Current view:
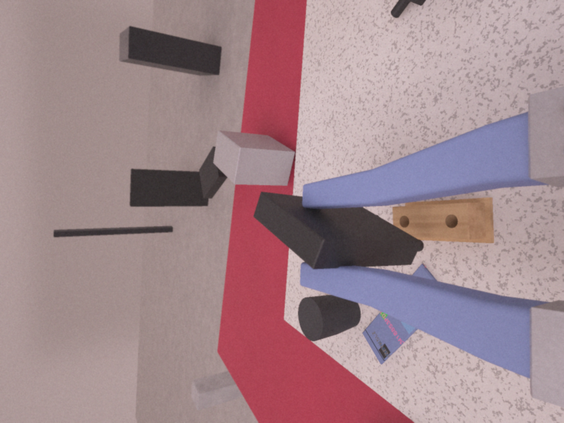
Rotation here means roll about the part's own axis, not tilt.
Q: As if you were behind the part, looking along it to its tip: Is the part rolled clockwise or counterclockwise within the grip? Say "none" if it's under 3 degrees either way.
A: clockwise
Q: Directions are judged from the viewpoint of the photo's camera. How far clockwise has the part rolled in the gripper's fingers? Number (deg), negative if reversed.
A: 26
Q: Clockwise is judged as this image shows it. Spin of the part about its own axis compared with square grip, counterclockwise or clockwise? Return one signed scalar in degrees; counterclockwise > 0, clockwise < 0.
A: -26
